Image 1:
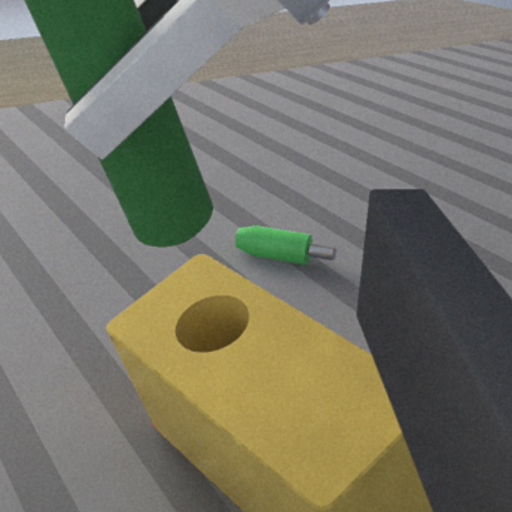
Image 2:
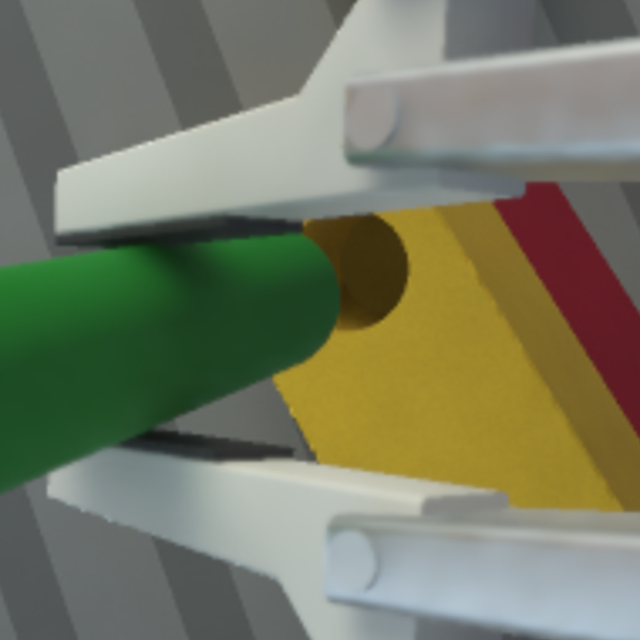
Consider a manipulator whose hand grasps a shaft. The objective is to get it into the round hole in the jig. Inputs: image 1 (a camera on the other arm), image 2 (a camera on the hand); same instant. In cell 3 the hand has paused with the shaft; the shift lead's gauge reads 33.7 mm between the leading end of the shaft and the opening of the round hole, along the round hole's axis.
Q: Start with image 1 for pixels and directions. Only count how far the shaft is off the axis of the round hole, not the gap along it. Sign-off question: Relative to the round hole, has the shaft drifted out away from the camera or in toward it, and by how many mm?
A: In toward the camera, 1.8 mm
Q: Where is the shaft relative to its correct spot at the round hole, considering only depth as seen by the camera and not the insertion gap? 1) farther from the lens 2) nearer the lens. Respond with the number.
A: 2
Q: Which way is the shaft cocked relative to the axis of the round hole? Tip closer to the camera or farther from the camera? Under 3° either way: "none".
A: none
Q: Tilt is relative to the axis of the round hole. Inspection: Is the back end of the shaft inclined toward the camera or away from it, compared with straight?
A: The back end is inclined 2° toward the camera.
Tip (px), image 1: (175, 223)
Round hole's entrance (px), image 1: (211, 322)
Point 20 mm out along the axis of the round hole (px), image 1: (188, 264)
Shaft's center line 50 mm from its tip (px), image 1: (94, 34)
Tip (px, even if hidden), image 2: (272, 297)
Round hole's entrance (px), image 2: (344, 270)
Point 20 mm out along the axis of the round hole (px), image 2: (300, 278)
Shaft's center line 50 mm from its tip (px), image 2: (82, 352)
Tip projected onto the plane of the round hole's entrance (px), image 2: (350, 281)
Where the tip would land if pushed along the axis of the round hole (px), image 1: (216, 326)
